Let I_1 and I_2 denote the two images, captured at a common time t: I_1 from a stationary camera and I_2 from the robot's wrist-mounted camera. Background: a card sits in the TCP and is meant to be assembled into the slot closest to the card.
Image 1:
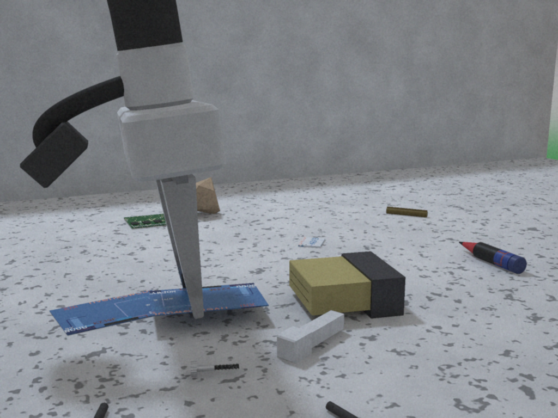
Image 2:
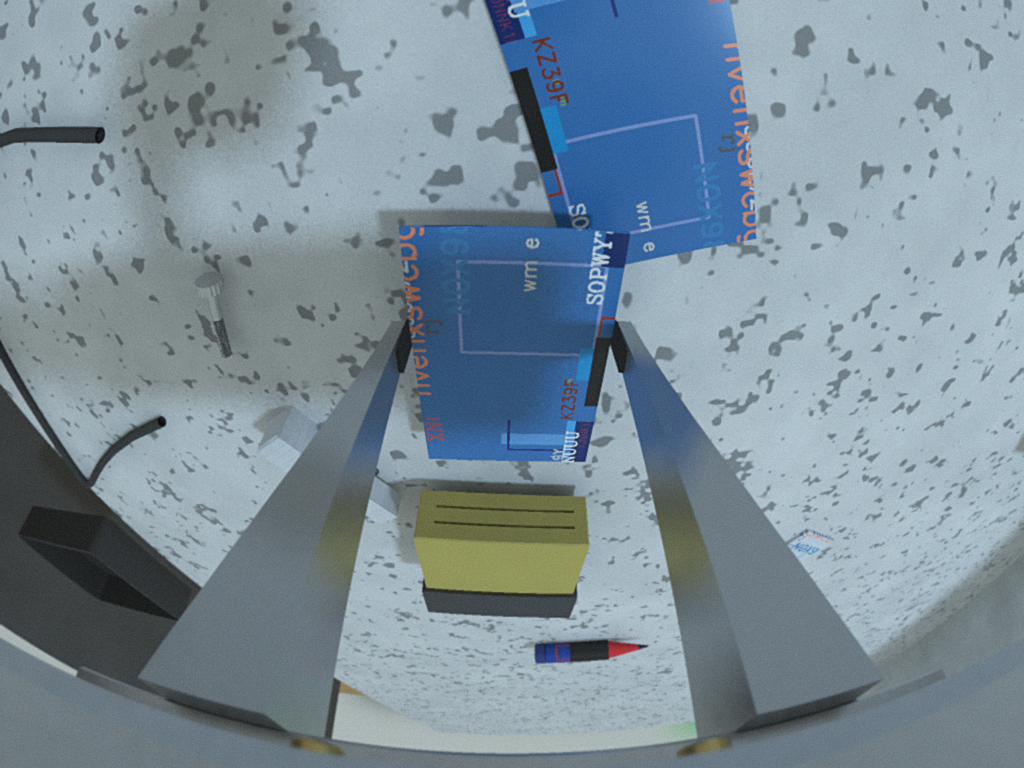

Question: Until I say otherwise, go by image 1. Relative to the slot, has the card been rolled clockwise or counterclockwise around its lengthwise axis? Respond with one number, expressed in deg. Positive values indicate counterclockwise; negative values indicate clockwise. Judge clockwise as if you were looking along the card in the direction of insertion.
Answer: 1
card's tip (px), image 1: (261, 293)
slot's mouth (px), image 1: (299, 290)
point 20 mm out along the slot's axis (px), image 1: (275, 292)
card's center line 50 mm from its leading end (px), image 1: (197, 299)
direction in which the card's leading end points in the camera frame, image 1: [0.97, -0.05, 0.24]
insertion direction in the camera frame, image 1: [0.97, -0.05, 0.23]
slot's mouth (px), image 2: (505, 509)
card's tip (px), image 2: (507, 460)
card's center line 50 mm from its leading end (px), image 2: (510, 346)
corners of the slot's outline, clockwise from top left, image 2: (439, 504), (571, 510), (571, 512), (438, 507)
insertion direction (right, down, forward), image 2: [-0.03, 0.73, 0.68]
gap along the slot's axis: 31.4 mm
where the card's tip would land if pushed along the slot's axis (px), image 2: (505, 509)
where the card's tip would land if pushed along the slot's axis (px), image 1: (299, 290)

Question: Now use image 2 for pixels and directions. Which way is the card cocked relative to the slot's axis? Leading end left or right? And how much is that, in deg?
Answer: 0°

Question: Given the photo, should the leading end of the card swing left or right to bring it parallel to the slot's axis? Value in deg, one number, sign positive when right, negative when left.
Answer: 0
